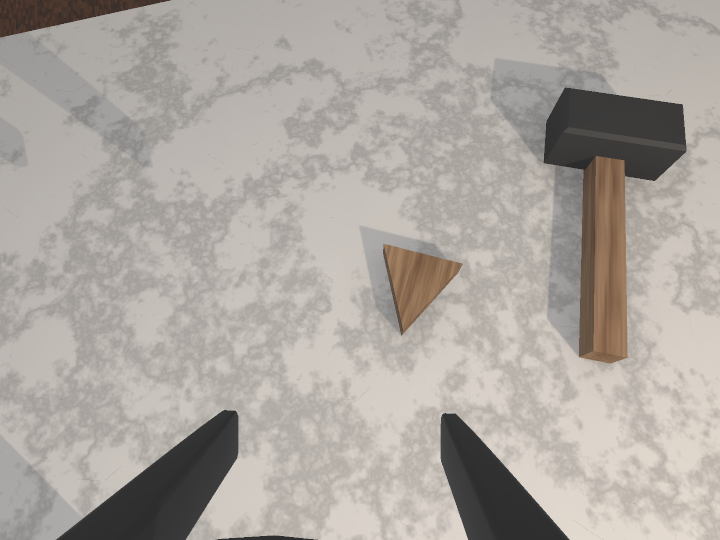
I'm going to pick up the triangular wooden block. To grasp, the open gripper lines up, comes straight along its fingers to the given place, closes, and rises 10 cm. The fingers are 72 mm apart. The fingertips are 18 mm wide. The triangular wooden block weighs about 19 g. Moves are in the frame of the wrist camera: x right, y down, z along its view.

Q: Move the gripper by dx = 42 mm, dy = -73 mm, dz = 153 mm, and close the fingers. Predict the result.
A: The fingers miss it, and close on air.

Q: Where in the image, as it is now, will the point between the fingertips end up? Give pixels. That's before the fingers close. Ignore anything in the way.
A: (409, 249)
